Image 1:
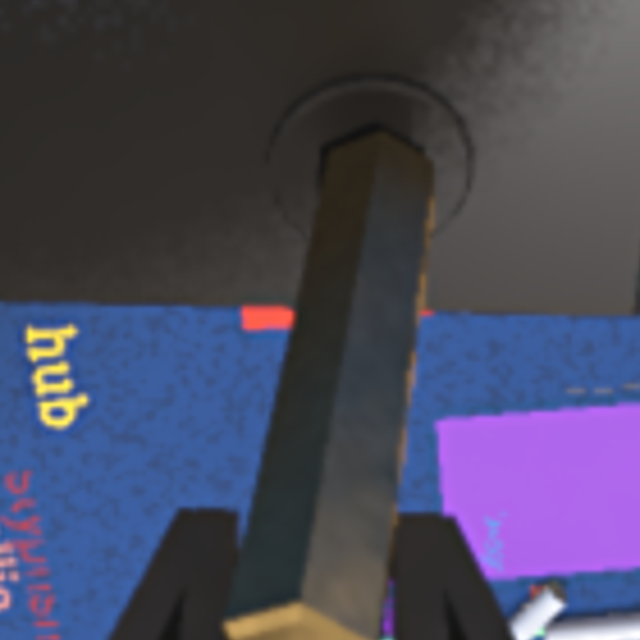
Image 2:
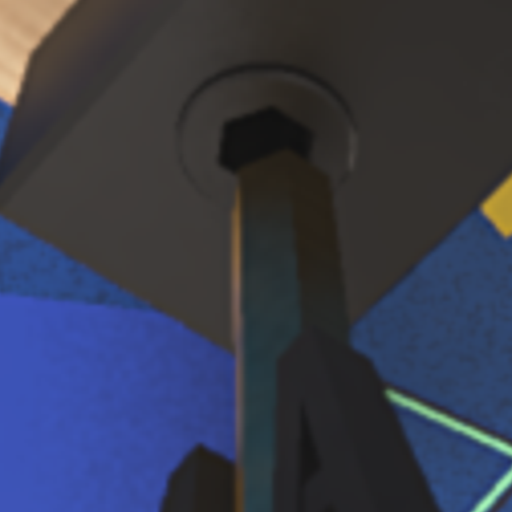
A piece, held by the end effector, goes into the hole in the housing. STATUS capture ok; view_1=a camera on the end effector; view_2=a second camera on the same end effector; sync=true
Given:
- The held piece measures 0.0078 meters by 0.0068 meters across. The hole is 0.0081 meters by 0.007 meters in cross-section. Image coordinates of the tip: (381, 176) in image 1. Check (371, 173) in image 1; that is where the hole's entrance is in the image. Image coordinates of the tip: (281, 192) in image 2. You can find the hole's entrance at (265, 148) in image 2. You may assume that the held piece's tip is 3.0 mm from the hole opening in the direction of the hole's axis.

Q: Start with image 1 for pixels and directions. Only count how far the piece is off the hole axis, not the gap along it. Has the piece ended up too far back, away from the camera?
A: No

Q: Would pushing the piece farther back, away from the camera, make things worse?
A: No

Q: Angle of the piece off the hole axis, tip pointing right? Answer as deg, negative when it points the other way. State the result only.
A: 10

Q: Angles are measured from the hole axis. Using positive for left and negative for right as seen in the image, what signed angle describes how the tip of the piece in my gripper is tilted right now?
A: -10°
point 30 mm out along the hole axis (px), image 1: (402, 550)
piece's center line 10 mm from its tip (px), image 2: (287, 276)
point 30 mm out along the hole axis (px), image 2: (250, 509)
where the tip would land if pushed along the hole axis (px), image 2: (282, 165)
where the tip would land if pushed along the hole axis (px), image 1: (379, 148)

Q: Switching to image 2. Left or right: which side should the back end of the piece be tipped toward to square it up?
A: Left

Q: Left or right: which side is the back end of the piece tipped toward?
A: Right
